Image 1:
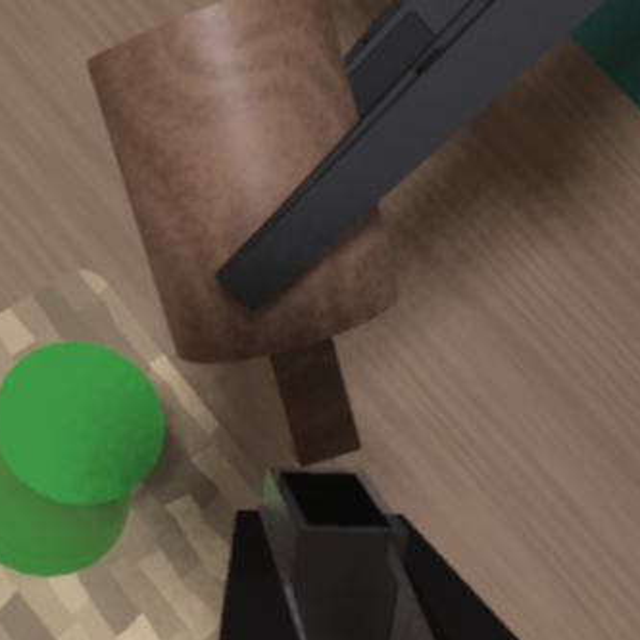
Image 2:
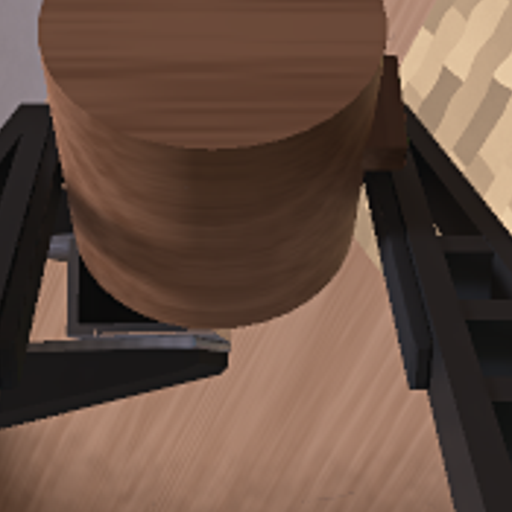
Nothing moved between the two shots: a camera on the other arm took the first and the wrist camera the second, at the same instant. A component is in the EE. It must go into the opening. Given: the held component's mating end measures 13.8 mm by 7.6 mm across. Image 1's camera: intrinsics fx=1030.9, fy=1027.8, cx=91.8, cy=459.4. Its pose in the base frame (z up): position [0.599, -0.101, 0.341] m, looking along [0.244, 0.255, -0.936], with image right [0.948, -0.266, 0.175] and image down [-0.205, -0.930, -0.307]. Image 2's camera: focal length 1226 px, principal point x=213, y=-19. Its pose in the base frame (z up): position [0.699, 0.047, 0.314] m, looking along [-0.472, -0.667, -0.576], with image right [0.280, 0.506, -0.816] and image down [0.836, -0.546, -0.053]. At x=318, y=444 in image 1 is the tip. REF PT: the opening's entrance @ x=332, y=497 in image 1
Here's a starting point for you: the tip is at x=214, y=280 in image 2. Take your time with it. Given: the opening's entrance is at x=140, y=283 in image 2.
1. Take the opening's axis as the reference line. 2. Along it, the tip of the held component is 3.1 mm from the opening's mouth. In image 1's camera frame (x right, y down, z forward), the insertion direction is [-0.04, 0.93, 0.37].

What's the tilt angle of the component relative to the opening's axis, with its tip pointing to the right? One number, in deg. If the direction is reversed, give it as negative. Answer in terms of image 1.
21
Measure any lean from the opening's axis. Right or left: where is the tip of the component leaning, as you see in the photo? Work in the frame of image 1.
right
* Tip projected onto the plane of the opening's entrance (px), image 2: x=217, y=283
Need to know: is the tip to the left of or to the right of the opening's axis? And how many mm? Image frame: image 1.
Left, 2.5 mm
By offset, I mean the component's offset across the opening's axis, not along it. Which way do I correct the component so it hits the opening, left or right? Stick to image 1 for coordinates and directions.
right
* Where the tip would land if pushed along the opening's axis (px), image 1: x=315, y=466
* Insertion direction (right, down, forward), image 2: [0.10, 0.34, 0.94]
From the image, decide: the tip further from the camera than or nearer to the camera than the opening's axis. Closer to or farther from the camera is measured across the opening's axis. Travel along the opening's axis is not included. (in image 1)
Further
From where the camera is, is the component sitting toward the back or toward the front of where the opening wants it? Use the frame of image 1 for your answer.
back
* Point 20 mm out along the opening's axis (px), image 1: x=355, y=333
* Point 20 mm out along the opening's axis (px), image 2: x=111, y=265
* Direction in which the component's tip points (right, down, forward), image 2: [0.00, 0.64, 0.77]
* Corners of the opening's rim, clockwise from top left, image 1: x=280, y=471, x=355, y=472, x=392, y=527, x=307, y=525
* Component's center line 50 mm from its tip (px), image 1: x=206, y=39
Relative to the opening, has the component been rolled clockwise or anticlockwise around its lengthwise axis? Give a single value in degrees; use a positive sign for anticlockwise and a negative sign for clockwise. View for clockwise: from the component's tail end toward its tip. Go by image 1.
0
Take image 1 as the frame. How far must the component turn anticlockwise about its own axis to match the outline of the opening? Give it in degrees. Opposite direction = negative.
0
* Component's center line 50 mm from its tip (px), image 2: x=212, y=32
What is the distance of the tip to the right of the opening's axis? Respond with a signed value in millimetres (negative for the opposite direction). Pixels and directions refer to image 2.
9.7
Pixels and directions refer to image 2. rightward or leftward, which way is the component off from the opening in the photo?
rightward
